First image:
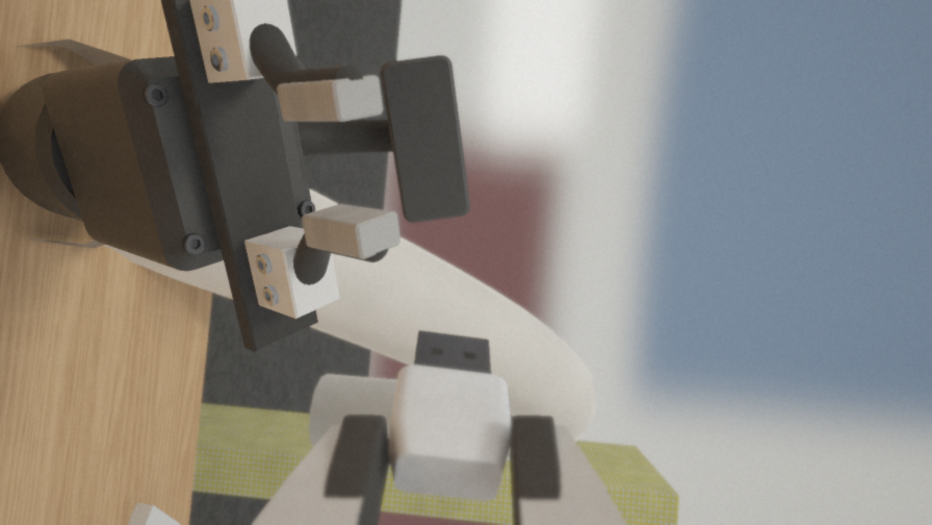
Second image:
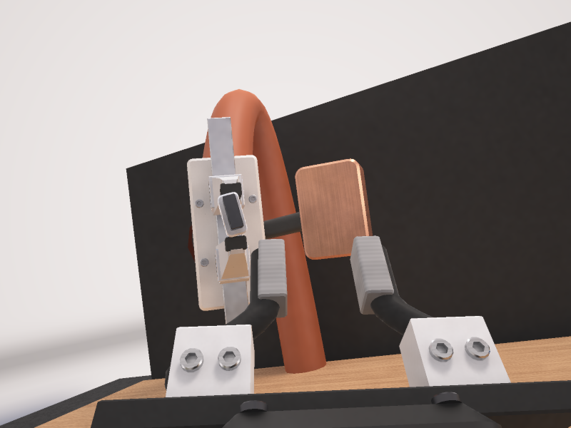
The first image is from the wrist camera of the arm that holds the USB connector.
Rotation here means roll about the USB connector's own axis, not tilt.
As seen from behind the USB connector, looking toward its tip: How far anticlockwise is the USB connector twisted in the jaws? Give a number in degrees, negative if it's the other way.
-10

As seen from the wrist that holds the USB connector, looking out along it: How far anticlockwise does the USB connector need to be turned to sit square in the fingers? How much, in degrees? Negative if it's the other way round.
10

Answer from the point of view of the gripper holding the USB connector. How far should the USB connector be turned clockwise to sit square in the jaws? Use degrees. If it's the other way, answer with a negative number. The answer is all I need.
-10

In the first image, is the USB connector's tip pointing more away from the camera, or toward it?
away
